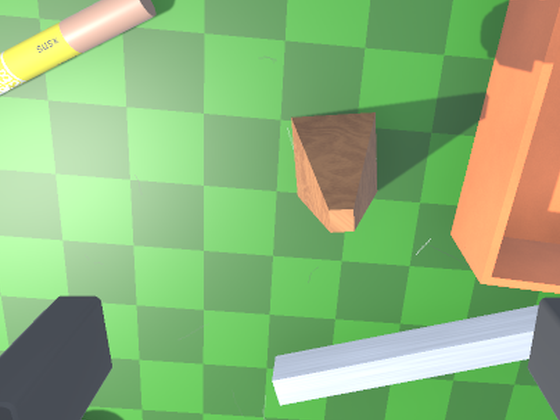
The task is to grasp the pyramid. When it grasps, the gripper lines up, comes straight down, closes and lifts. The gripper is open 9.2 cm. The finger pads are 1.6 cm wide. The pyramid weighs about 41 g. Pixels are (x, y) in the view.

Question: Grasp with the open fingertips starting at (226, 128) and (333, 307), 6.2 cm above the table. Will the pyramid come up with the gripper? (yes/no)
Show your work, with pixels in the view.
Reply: Way in: clear.
Between the pads: nothing. They close 0.6 cm to the side of it.
Answer: no
